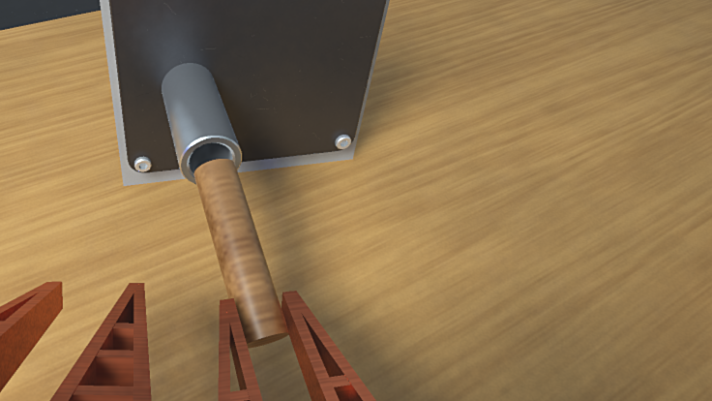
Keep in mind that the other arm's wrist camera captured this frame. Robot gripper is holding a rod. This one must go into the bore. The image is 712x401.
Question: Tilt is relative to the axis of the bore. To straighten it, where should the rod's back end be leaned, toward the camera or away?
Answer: It should be leaned toward the camera.
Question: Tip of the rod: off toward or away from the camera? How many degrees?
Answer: Toward, 22°
